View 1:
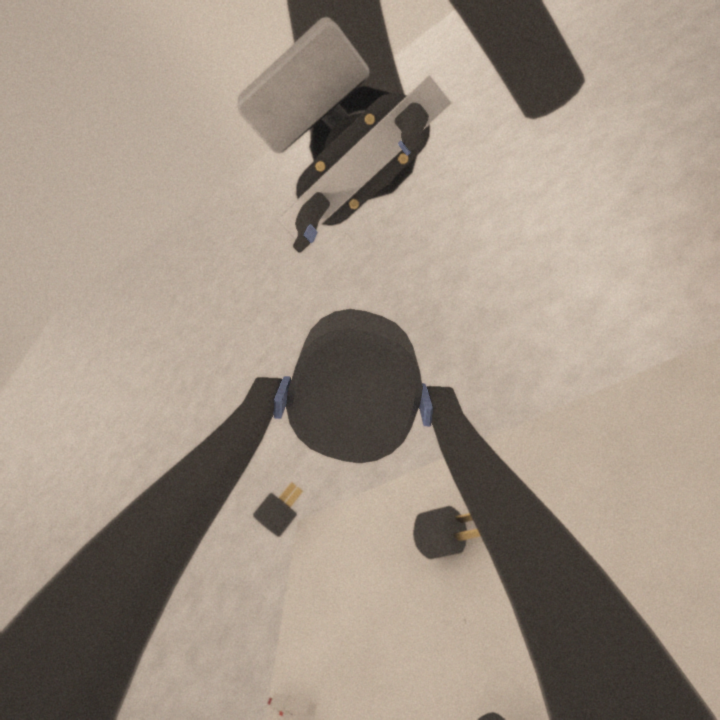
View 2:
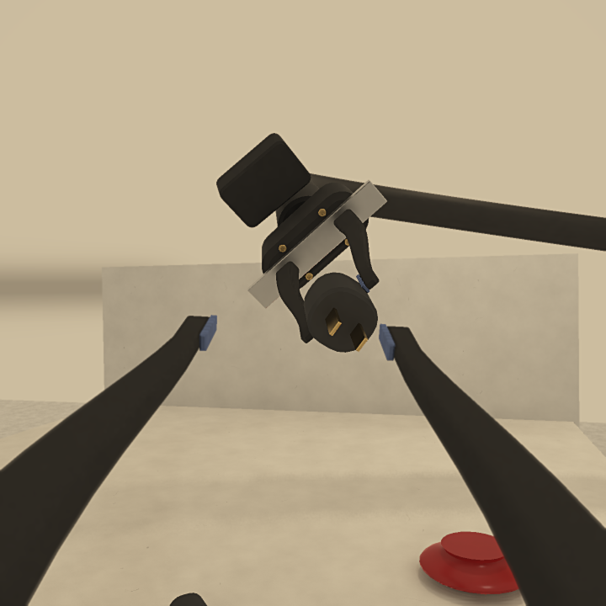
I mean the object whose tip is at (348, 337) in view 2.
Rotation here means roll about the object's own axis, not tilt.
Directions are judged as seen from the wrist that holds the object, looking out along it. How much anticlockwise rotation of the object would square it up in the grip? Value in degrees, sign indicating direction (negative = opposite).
14

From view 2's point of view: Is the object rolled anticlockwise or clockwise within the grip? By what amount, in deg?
anticlockwise, 14°

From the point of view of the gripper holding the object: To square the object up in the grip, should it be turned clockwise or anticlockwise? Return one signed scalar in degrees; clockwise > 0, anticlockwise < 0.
-14
